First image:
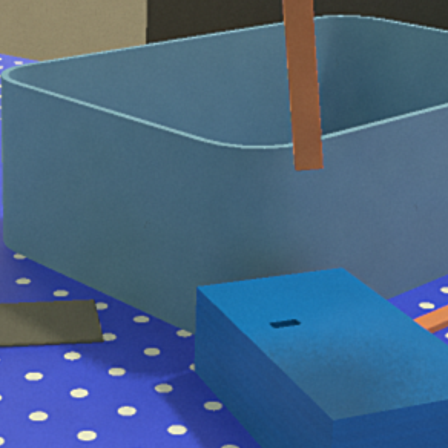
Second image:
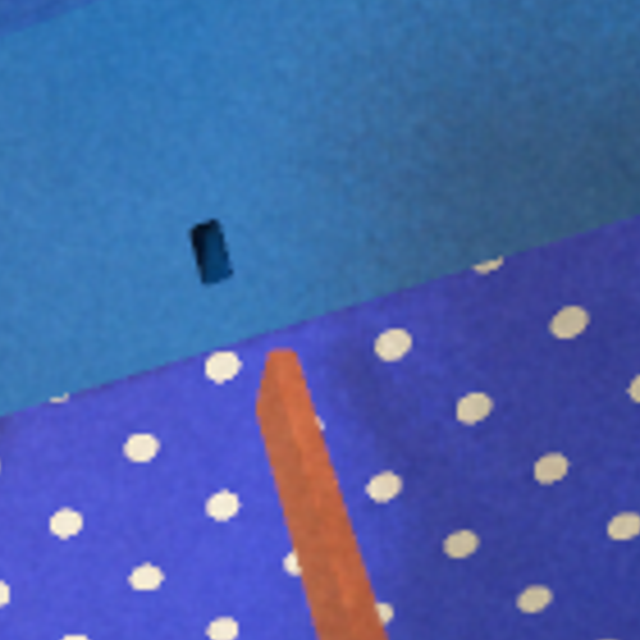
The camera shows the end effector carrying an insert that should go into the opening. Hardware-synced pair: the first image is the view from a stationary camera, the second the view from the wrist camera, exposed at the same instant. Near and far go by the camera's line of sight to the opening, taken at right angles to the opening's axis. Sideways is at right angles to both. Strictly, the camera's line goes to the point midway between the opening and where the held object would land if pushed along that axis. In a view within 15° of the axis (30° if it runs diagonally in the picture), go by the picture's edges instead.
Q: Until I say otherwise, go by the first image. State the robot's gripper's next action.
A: Tilt the insert's tail end 7° right, pivoting on its leading end. Turn it 22° counterclockwise, as seen from its tail end. Shift the insert 4.0 mm left and 2.0 mm toward the camera. Then guide it straight in.
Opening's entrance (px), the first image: [285, 323]
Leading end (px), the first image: [308, 168]
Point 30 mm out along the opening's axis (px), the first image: [290, 216]
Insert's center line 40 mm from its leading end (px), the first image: [298, 14]
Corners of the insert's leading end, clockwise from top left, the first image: [294, 168], [322, 166], [323, 169], [295, 171]
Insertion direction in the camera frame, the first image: [-0.03, 0.96, 0.28]
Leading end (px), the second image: [275, 379]
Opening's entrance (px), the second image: [210, 253]
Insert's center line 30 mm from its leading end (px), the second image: [331, 571]
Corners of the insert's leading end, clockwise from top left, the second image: [268, 348], [297, 349], [281, 410], [253, 409]
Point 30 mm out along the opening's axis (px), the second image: [258, 362]
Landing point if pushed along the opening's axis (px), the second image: [203, 219]
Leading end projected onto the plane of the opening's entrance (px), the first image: [300, 321]
